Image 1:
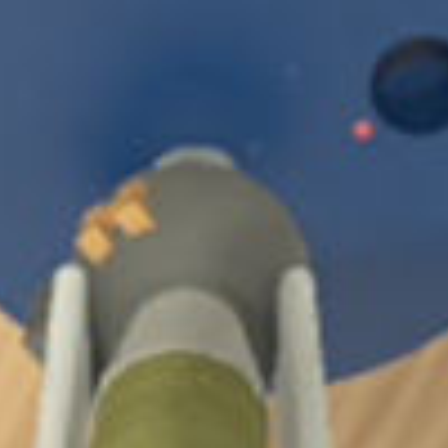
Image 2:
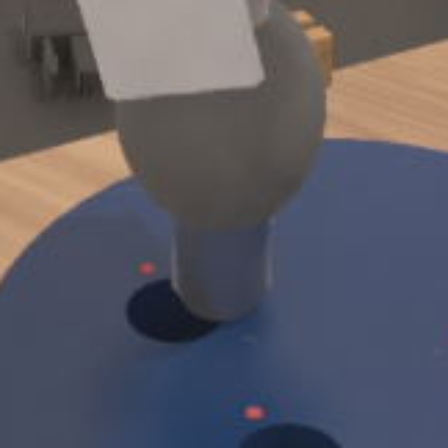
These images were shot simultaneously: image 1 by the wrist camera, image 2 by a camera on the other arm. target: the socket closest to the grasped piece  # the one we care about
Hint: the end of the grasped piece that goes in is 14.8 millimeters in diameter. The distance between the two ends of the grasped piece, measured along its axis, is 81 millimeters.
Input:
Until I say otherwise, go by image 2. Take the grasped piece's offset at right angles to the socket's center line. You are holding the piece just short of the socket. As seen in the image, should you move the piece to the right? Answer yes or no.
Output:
No

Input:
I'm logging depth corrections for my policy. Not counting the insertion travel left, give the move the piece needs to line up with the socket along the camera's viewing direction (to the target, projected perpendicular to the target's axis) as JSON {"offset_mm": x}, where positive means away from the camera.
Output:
{"offset_mm": -2.4}

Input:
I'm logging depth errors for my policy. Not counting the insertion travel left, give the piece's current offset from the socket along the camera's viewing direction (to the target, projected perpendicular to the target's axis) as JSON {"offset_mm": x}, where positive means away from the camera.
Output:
{"offset_mm": 2.4}

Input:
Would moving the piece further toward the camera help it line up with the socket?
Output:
Yes
